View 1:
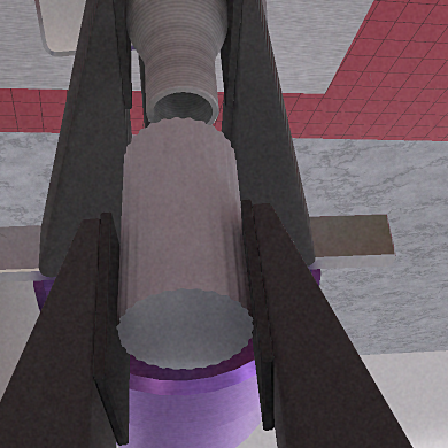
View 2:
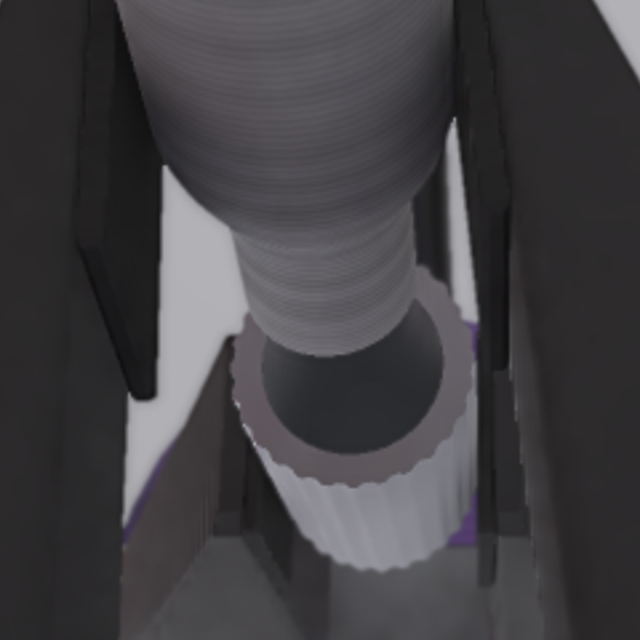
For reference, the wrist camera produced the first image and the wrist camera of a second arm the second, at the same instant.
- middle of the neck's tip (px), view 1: (182, 113)
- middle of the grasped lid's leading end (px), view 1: (180, 162)
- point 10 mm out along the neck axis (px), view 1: (186, 165)
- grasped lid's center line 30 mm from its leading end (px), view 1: (185, 322)
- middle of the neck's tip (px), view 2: (330, 279)
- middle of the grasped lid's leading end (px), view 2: (352, 362)
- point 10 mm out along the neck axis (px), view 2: (341, 355)
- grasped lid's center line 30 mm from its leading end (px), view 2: (379, 464)
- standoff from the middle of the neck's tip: 8 mm
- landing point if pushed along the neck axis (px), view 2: (343, 299)
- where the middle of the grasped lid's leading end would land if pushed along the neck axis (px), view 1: (177, 119)

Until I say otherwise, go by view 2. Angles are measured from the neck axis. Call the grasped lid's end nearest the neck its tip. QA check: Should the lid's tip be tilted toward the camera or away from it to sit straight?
The tip should be tilted 12° away from the camera.

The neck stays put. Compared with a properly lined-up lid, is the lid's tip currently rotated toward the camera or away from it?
The tip is rotated 12° toward the camera.

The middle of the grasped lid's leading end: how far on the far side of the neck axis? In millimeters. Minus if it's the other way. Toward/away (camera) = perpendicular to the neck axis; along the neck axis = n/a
-2

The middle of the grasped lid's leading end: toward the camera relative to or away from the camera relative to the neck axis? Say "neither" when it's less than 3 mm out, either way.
neither

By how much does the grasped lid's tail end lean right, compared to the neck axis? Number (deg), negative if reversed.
2

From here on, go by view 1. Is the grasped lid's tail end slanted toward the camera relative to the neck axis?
yes

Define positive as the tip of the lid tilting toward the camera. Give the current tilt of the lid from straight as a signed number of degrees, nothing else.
-12

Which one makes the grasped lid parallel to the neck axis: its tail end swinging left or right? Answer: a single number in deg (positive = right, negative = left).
1
